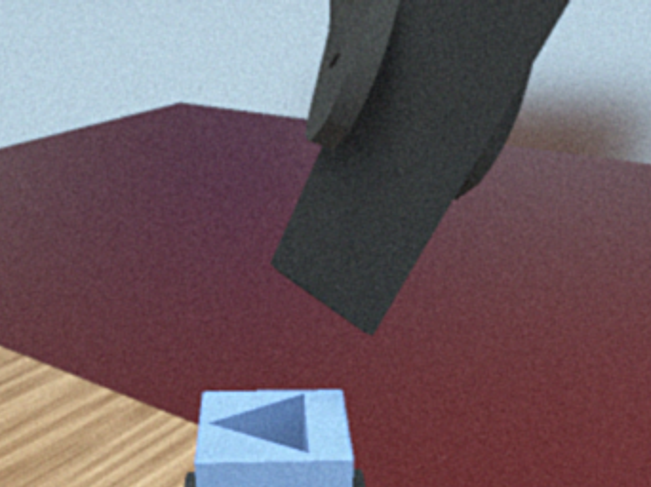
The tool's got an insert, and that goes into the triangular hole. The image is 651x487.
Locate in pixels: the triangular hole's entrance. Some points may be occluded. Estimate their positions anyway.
[273, 422]
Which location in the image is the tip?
[334, 292]
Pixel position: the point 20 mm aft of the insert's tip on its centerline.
[406, 154]
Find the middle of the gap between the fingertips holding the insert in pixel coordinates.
[394, 162]
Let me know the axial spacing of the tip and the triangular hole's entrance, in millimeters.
20.0
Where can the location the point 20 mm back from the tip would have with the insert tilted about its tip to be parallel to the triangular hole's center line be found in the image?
[338, 129]
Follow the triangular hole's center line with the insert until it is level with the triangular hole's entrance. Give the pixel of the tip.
[330, 424]
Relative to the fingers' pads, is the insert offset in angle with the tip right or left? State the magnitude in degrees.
0°
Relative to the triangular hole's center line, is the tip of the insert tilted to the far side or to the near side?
Far side
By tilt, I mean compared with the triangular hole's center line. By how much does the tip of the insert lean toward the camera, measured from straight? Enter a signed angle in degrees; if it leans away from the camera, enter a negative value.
-11°
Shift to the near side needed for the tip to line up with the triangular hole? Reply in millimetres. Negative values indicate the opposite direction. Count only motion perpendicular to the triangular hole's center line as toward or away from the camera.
-0.5
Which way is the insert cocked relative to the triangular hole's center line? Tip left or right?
Left
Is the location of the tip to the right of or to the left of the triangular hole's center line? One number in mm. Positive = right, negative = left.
8.2
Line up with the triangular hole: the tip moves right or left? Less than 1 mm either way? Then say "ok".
Left
